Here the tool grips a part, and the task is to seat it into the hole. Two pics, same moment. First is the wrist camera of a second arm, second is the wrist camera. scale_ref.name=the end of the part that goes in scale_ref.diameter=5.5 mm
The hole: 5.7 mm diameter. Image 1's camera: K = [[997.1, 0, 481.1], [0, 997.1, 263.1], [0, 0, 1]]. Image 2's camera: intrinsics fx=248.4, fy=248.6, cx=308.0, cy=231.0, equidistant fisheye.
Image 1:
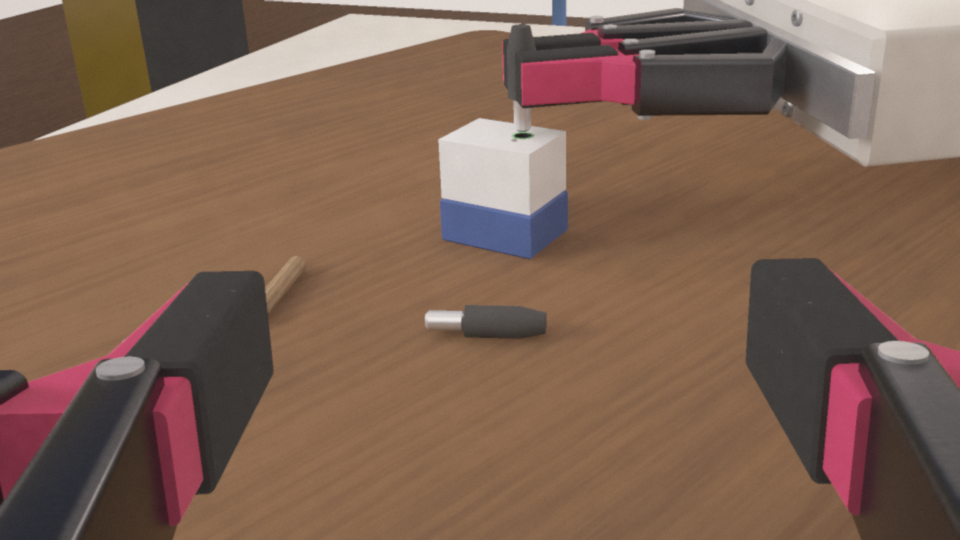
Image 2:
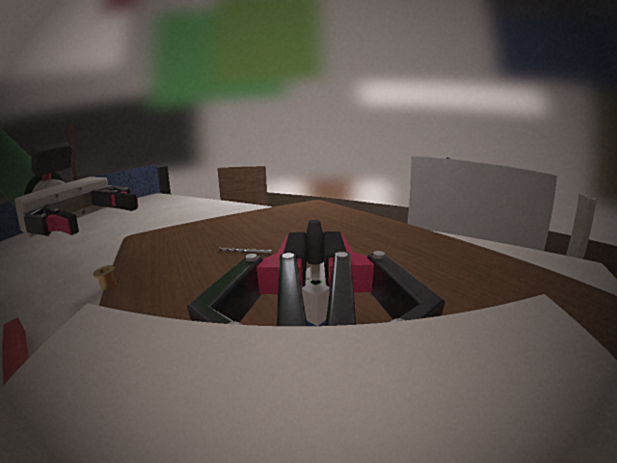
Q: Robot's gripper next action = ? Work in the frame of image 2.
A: It's lined up and straight, so slide it straight in.
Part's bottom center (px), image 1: [522, 130]
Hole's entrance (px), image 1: [522, 135]
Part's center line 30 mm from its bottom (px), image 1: [521, 36]
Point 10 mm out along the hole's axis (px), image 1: [522, 105]
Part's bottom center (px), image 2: [315, 279]
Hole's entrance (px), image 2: [315, 281]
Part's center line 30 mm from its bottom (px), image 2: [314, 227]
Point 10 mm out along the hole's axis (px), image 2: [315, 266]
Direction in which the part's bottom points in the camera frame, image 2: [0.03, 0.95, 0.32]
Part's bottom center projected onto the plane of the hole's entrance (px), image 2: [315, 281]
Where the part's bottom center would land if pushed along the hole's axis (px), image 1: [522, 135]
